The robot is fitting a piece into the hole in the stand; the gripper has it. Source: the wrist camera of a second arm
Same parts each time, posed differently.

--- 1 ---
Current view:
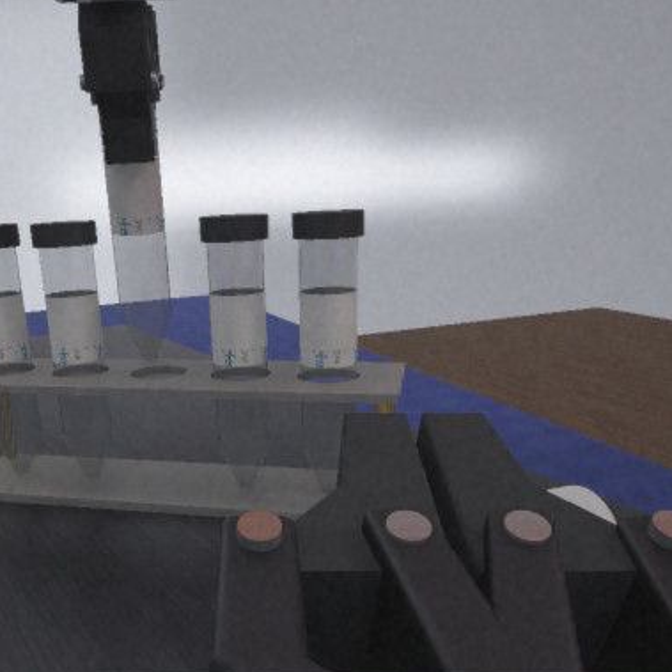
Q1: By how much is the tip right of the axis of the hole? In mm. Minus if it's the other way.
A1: -3

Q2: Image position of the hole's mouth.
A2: (158, 372)

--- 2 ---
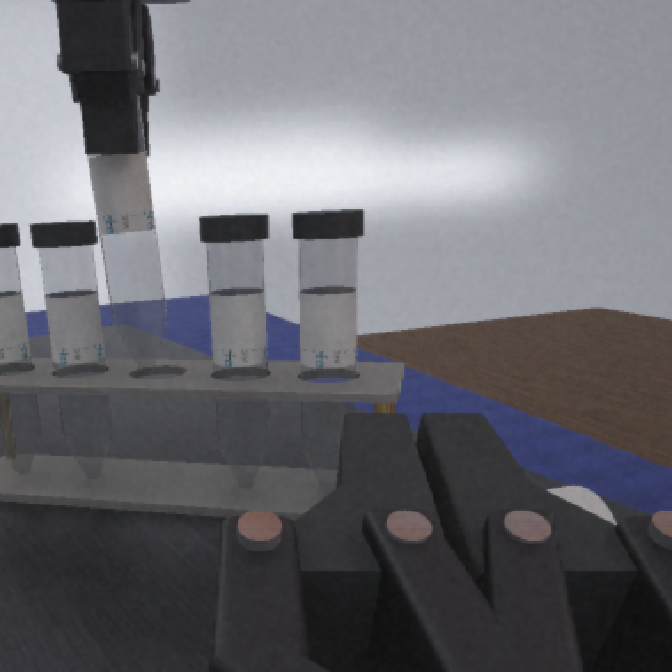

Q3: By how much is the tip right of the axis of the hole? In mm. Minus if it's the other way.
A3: -4

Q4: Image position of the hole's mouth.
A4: (158, 372)

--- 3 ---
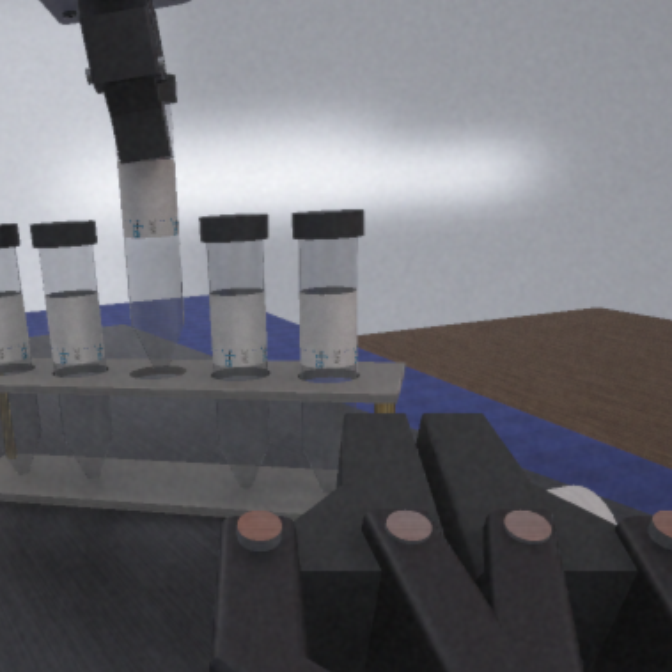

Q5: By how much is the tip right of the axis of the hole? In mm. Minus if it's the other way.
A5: 1

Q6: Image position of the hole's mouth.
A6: (158, 372)

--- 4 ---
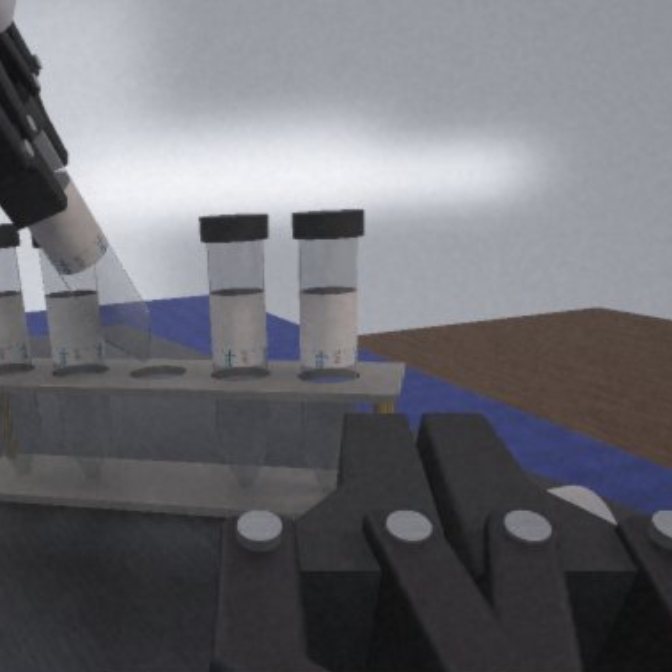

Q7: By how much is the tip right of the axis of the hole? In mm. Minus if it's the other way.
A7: -4

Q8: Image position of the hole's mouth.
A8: (158, 372)

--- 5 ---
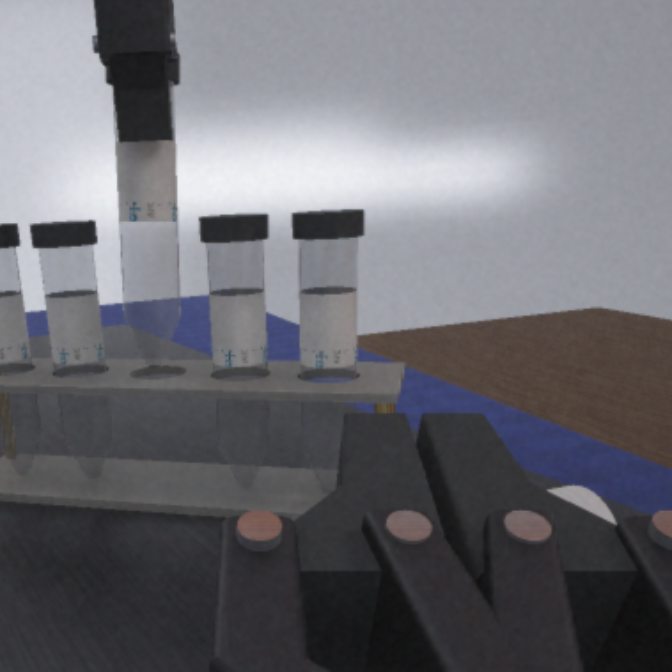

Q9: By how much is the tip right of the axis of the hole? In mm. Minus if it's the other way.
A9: -1

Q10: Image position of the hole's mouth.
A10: (158, 372)

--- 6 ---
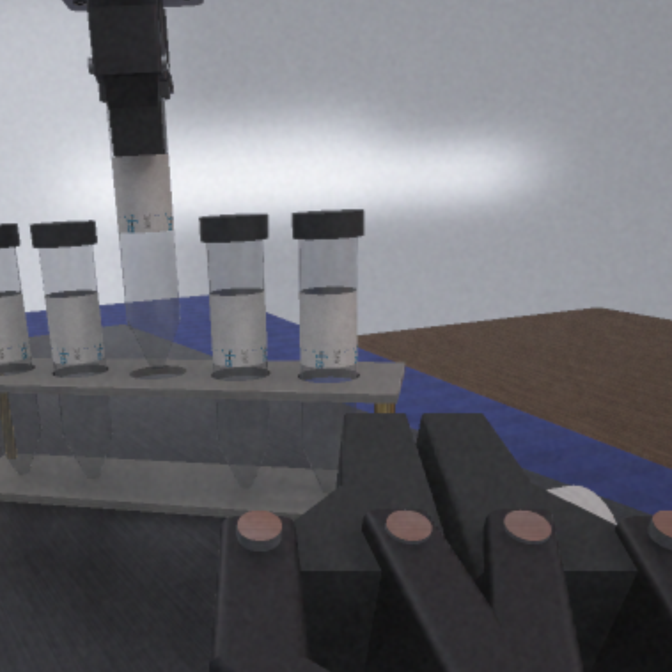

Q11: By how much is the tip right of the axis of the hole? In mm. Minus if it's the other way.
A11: 0

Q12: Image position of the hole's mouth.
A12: (158, 372)
